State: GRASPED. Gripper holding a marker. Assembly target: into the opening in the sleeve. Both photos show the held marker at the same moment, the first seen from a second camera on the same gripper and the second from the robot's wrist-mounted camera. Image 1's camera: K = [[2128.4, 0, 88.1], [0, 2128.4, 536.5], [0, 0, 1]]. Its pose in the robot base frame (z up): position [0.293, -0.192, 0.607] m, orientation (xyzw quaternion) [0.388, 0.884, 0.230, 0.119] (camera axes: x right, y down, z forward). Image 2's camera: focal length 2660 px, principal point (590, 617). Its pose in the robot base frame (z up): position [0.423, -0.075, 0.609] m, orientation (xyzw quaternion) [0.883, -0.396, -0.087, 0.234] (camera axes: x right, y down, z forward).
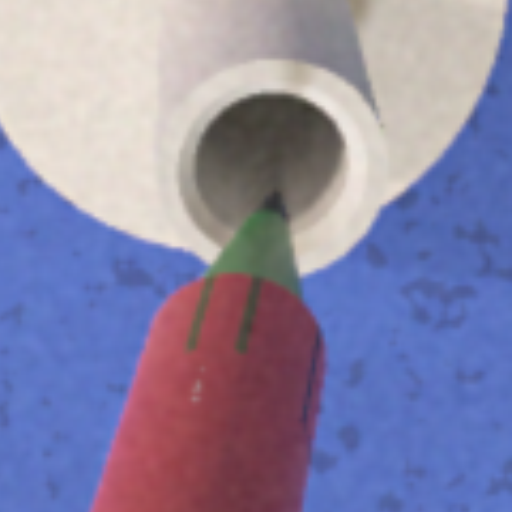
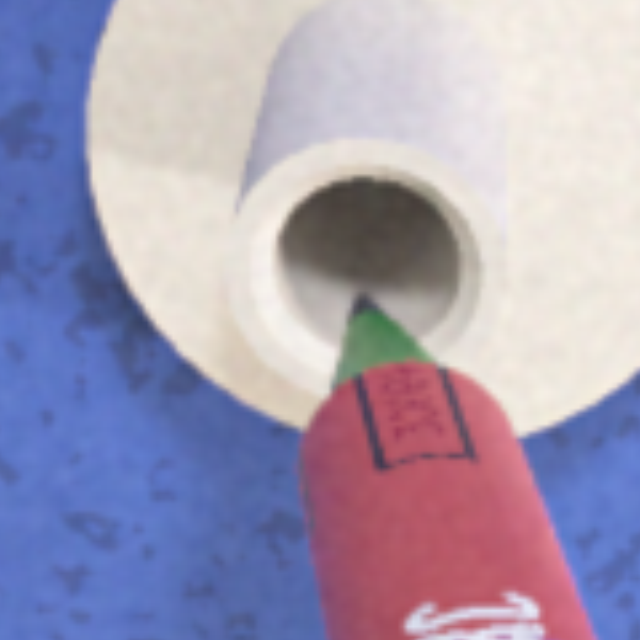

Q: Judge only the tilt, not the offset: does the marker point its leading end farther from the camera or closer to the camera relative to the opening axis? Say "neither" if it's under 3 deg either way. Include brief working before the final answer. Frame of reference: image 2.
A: Leading end at (362, 303)
50 mm back along its center line: (426, 530)
If it were straight, that would be at (332, 561)
The difference has a component of 38.3 px closer to the camera
At about 12.12 px/mm, that's 38.3 / 12.12 = 3.2 mm
Its tail end leans asin(3.2 / 50) = 4° that way, so its leading end points farther from the camera
Answer: Farther

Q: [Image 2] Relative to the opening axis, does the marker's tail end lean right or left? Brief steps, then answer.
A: Leading end at (362, 303)
50 mm back along its center line: (426, 530)
If it were straight, that would be at (332, 561)
The difference has a component of 89.7 px right
At about 13.7 px/mm, that's 89.7 / 13.7 = 6.5 mm
Its tail end leans asin(6.5 / 50) = 7° that way, so its leading end points left
Answer: Right
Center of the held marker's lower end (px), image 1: (275, 197)
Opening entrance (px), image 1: (271, 172)
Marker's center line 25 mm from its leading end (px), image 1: (250, 297)
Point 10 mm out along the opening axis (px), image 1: (275, 204)
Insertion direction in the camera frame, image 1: [0.03, -0.50, 0.87]
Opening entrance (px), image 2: (366, 274)
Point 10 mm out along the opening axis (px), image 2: (361, 316)
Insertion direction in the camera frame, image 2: [-0.03, -0.48, 0.88]
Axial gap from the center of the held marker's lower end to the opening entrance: 7.4 mm
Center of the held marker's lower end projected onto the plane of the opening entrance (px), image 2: (365, 272)
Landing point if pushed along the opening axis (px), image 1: (272, 174)
